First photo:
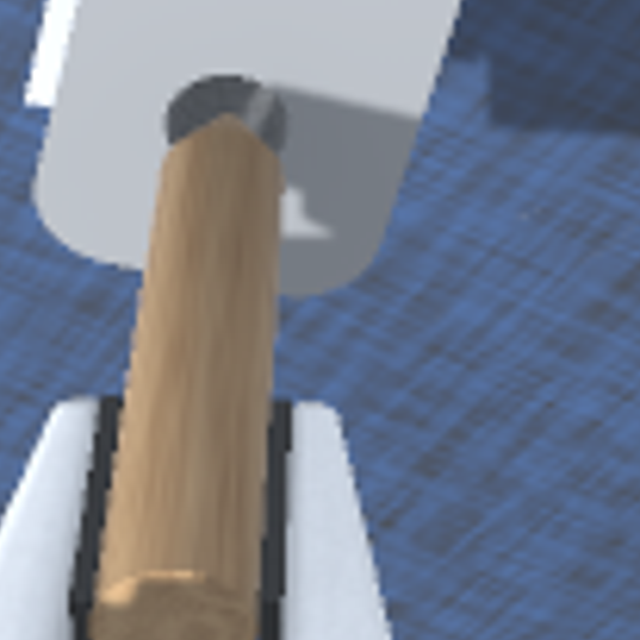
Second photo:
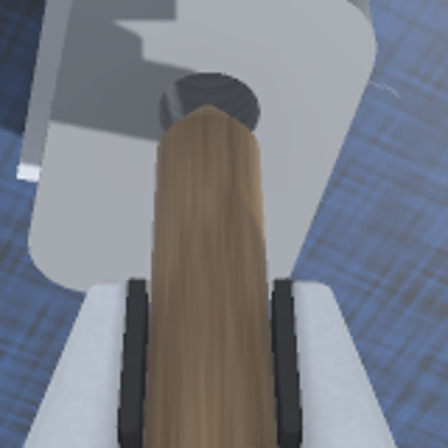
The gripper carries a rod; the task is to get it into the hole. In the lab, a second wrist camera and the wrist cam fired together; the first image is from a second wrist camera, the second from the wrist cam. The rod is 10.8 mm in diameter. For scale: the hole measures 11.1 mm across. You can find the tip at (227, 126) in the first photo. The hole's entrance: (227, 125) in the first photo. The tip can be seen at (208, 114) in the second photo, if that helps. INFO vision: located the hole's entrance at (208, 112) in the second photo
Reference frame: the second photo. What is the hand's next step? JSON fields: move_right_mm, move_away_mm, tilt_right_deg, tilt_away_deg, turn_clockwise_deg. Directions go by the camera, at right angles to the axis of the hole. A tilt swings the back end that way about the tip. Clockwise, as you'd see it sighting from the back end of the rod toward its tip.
{"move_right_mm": 0.1, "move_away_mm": -0.1, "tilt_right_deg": 0, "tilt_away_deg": 0, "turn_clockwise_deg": 0}
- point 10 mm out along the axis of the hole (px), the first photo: (218, 211)
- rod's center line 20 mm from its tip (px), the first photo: (207, 309)
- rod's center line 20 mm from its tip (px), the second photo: (209, 249)
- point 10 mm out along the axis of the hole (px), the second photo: (208, 175)
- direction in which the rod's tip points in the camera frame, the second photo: [-0.01, -0.62, 0.78]
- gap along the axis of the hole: 0 mm
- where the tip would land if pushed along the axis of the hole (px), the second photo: (208, 113)
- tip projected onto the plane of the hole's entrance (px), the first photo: (227, 124)

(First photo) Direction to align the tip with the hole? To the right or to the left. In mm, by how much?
0 mm
